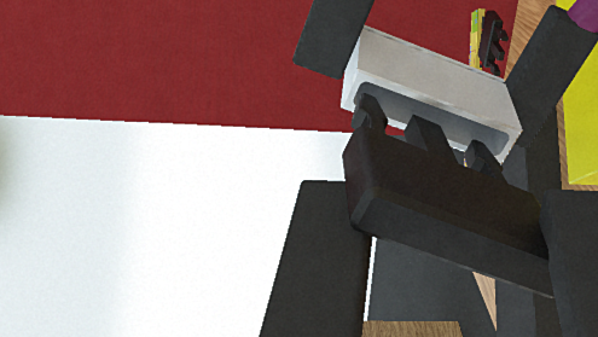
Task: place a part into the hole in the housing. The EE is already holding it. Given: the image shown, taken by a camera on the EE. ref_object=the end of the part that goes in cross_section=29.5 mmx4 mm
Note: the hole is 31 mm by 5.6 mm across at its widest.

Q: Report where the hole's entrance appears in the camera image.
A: (432, 120)
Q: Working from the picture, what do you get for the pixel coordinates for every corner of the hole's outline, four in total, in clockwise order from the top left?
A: (362, 79), (511, 135), (498, 157), (351, 104)
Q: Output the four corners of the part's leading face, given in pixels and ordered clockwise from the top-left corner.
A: (362, 91), (485, 143), (475, 160), (353, 110)
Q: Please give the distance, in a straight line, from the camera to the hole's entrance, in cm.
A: 11.9 cm
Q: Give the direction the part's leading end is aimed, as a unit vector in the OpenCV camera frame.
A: [-0.13, -0.42, 0.90]
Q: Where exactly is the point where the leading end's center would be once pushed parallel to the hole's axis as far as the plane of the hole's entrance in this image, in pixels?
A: (421, 124)
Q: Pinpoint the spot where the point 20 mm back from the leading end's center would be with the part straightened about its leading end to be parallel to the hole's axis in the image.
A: (427, 190)
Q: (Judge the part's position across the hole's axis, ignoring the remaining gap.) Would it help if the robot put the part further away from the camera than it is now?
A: No
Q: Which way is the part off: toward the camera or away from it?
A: Away from the camera, 0.7 mm.
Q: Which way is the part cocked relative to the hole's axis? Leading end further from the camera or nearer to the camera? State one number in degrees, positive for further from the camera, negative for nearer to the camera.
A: +5
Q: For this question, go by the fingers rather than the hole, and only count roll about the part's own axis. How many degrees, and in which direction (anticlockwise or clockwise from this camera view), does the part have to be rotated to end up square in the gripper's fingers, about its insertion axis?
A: 26°, anticlockwise
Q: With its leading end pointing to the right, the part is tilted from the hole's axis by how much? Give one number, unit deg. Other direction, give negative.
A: -7
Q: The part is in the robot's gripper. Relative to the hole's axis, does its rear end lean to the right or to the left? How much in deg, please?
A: right, 7°
